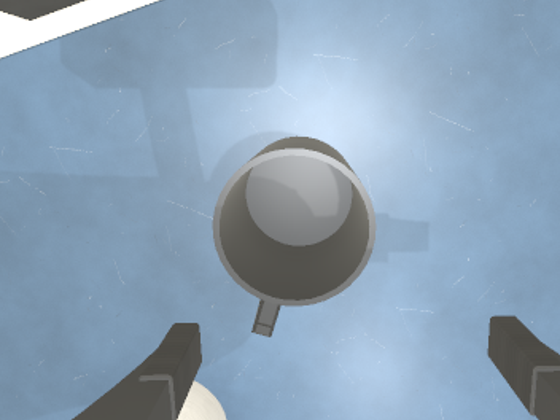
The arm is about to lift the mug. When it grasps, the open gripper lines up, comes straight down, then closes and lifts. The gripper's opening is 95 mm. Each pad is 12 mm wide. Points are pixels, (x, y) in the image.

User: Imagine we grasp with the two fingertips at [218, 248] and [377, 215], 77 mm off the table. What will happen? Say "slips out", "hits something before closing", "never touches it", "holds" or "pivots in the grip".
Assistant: holds
